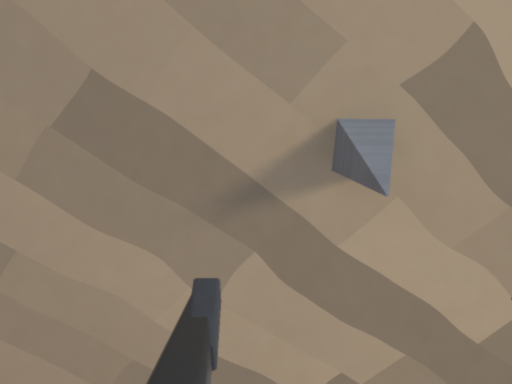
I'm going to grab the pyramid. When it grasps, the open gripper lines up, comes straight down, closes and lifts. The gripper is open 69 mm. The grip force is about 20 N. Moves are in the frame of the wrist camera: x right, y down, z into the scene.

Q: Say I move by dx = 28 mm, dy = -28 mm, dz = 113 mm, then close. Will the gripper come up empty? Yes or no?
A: No

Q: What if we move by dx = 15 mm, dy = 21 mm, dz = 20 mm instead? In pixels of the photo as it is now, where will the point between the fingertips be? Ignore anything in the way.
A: (403, 348)

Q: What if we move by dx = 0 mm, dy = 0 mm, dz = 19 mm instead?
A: (351, 273)

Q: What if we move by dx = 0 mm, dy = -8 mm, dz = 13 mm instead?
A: (356, 248)

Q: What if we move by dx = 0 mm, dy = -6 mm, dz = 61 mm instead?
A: (327, 237)
